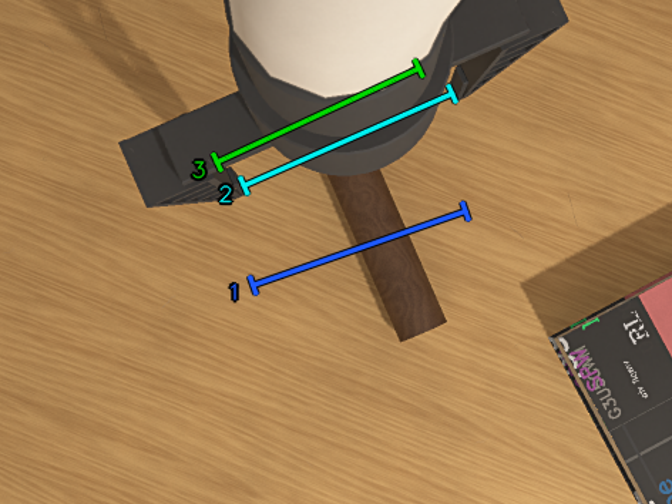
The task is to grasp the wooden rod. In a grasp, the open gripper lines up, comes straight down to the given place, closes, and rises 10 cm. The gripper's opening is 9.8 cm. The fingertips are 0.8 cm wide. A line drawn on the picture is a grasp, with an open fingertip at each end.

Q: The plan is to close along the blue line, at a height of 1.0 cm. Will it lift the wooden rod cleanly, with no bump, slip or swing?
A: Yes.
